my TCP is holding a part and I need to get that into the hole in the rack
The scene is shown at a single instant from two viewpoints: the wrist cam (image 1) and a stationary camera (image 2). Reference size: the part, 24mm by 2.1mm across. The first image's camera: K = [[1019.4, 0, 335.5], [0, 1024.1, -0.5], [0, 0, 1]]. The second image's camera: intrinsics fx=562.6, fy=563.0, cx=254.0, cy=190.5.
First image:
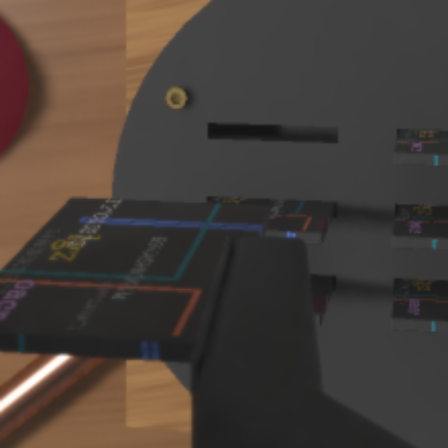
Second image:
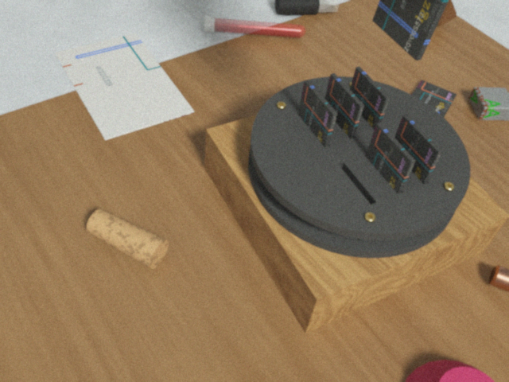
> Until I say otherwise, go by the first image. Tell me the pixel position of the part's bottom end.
(170, 209)
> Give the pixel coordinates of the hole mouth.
(271, 132)
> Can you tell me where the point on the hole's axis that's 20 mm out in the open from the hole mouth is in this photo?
(251, 154)
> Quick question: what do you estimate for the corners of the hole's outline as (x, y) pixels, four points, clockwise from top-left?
(207, 122), (337, 127), (337, 143), (207, 138)
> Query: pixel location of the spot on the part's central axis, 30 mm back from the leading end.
(83, 335)
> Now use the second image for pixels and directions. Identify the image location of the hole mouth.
(356, 182)
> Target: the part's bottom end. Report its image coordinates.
(395, 40)
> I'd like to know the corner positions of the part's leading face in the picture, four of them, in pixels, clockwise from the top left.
(371, 21), (376, 20), (420, 60), (415, 61)
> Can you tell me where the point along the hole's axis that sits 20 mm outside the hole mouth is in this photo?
(368, 149)
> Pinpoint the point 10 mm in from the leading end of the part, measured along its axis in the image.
(407, 12)
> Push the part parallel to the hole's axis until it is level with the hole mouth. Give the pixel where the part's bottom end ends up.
(348, 185)
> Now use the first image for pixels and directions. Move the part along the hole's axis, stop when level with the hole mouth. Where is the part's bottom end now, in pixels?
(273, 110)
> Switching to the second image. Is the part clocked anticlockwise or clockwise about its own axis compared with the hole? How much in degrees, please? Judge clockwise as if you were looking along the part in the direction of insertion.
0 degrees
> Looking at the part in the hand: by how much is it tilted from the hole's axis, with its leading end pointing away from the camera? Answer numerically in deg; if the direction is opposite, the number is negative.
-5
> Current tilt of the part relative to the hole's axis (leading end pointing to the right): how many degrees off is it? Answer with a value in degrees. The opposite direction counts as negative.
-4
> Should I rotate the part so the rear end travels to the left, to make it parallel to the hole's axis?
Yes
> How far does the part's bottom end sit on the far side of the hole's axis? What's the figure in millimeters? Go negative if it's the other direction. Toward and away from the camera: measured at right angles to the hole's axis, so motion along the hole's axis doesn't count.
-3
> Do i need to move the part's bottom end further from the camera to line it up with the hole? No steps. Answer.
Yes
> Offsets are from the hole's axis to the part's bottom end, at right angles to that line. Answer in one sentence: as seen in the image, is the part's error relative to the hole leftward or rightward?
Its error is leftward.
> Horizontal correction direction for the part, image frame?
right
